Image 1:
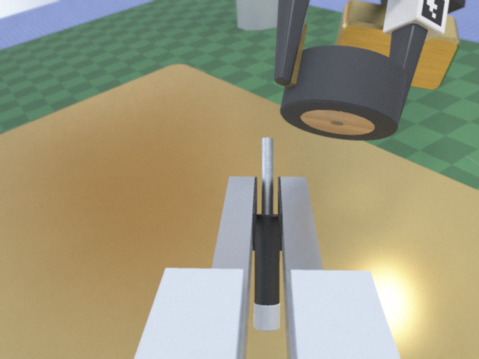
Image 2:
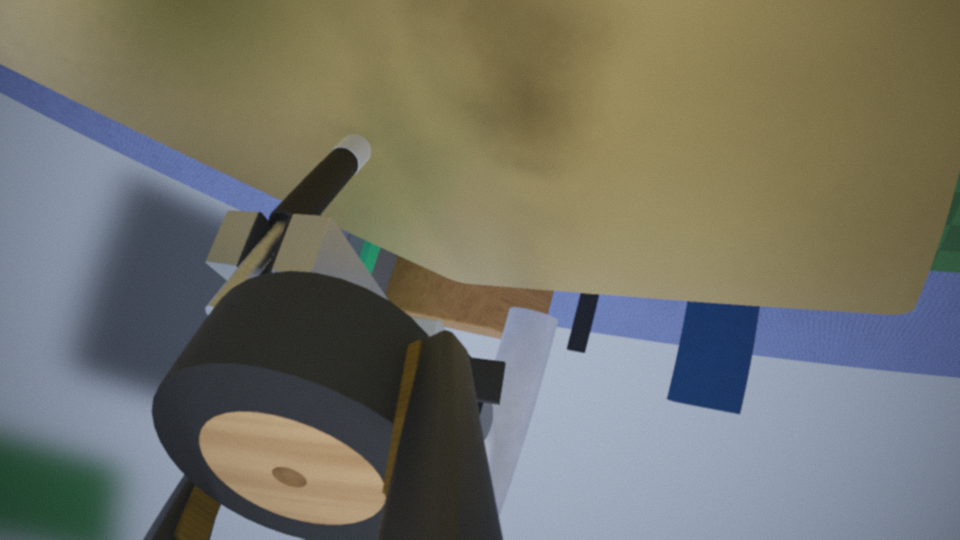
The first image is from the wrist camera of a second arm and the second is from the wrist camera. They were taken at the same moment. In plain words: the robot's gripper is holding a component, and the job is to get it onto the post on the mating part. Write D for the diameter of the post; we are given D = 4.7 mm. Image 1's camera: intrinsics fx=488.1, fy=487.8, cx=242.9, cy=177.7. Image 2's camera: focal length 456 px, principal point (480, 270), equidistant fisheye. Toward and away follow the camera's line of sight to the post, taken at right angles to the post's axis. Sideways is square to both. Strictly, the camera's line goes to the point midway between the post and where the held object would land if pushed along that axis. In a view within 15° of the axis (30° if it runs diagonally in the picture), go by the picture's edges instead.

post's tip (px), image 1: (267, 138)
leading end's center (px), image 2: (323, 378)
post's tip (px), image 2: (214, 314)
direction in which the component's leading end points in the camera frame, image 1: [-0.20, 0.97, -0.16]
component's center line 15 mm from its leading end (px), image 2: (299, 445)

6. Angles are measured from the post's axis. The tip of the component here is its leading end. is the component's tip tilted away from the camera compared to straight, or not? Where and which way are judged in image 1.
no

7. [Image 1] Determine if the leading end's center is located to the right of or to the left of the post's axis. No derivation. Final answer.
right

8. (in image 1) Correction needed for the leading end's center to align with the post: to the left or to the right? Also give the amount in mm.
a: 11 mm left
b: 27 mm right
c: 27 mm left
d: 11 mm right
c

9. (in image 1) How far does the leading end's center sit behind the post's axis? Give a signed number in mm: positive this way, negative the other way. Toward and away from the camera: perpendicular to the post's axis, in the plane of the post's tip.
-3
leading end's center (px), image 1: (337, 123)
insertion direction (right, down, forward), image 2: [0.19, -0.63, 0.76]

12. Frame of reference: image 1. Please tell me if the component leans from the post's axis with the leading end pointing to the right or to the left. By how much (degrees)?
10.2 degrees left

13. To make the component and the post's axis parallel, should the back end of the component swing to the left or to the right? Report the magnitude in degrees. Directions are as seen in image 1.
10.2 degrees left
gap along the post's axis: 5 mm
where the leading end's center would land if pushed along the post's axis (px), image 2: (334, 356)
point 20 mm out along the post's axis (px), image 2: (160, 391)
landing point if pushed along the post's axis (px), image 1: (337, 136)
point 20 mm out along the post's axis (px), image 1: (268, 88)
